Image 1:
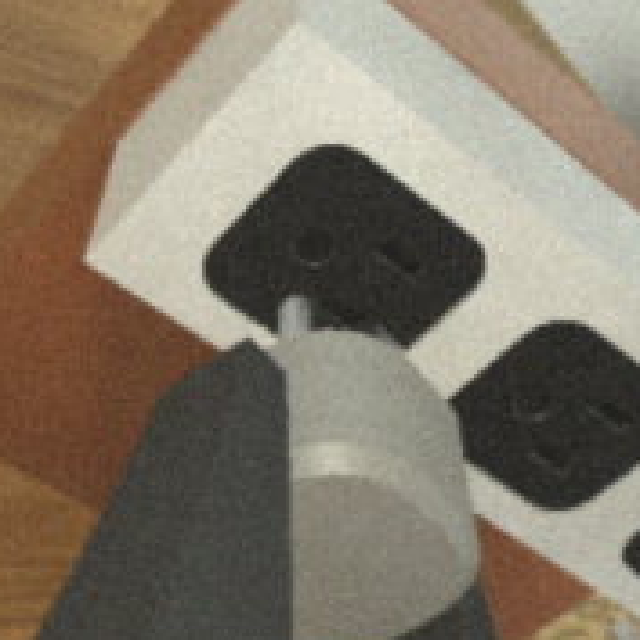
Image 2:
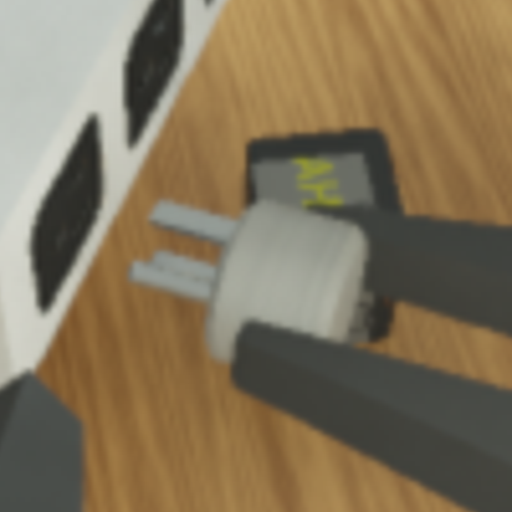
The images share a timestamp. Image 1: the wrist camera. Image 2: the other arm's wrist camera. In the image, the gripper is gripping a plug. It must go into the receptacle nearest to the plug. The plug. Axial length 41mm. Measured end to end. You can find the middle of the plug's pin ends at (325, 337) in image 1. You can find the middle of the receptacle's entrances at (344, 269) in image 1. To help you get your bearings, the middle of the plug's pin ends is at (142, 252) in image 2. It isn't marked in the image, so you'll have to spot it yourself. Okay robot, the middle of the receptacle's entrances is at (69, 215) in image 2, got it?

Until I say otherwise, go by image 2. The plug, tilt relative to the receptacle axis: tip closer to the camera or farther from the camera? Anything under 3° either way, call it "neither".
neither
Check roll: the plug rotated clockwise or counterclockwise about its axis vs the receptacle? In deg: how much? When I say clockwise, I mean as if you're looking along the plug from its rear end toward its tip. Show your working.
Across its tip, its midline runs from (141, 280) to (143, 224)
Matched to the receptacle, that would run from (144, 275) to (141, 229)
So it's rolled about 12° clockwise
Answer: Clockwise, 12°
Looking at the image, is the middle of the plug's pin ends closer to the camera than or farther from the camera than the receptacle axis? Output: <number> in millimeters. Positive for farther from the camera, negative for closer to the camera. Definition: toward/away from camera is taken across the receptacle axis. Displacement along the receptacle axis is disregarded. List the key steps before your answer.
Image 2: tip at (142, 252), receptacle at (69, 215)
Image 1: tip at (325, 337), receptacle at (344, 269)
Let g be the gap along the axis, d the offset away from image 2's camera, and s the offset downward in image 2
s ≈ 3.0 mm
In image 2 it looks 15.5 mm out along the axis: 0.95 g + 0.3 d = 15.5
In image 1 it looks 9.0 mm out along the axis: 0.56 g + 0.82 d - 0.11 s = 9.0
Solving: g = 16.2 mm, d = 0.3 mm
Answer: +0.3
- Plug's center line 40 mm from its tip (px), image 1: (333, 563)
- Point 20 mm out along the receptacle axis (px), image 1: (348, 353)
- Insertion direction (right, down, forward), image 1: [-0.01, -0.56, 0.83]
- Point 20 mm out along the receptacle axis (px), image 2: (165, 243)
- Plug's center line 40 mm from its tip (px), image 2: (340, 308)
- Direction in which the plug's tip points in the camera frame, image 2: [-0.94, -0.28, 0.20]
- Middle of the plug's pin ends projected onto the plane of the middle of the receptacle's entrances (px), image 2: (65, 230)
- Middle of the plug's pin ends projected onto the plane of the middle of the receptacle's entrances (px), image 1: (323, 270)
